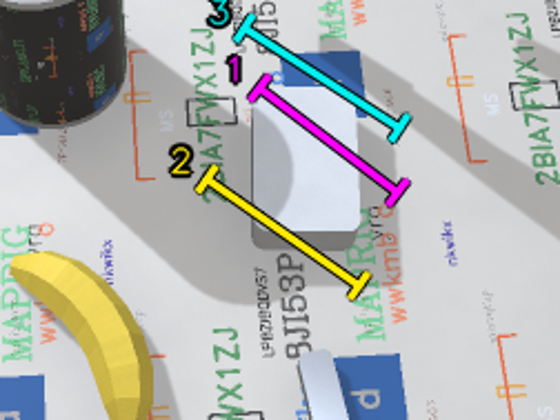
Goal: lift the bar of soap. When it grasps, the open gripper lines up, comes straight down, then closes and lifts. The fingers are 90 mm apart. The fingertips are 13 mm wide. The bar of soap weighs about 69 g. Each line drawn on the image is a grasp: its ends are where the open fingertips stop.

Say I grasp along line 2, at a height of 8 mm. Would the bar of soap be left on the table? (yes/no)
yes
